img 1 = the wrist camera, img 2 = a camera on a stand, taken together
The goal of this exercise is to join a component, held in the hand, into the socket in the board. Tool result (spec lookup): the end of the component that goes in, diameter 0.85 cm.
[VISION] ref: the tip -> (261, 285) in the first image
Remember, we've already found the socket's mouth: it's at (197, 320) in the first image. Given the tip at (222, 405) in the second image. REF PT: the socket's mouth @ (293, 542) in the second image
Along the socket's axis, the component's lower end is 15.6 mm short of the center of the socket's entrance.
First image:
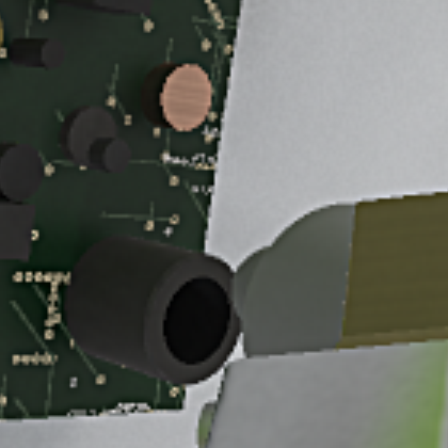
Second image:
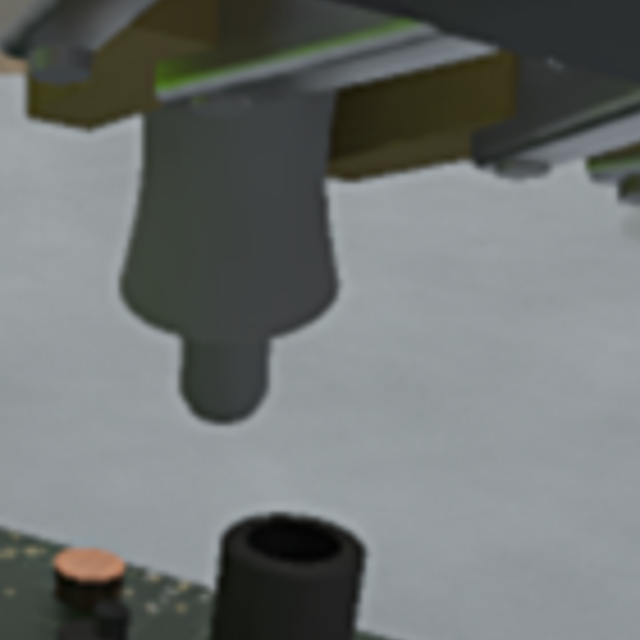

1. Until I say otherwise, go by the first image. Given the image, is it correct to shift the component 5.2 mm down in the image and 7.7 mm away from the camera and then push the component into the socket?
No. Tilt the component's back end 4 degrees up in the image and 12 degrees away from the camera, pivoting on its tip. Then make that move, and push it straight in.
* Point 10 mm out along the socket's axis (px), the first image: (261, 338)
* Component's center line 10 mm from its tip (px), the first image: (317, 306)
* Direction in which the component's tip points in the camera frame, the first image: [-0.64, -0.27, 0.72]
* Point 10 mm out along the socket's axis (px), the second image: (305, 450)
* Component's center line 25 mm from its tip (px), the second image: (233, 172)
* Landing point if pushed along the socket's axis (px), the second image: (206, 550)
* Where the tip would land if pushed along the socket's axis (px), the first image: (158, 260)
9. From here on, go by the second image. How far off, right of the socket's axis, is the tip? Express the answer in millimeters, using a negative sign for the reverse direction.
-8.4
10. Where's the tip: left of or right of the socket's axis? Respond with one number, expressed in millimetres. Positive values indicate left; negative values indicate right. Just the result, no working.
8.4
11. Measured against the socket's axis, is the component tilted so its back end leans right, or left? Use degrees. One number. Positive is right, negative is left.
-3
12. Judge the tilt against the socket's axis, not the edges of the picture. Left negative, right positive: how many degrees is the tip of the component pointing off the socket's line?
3°
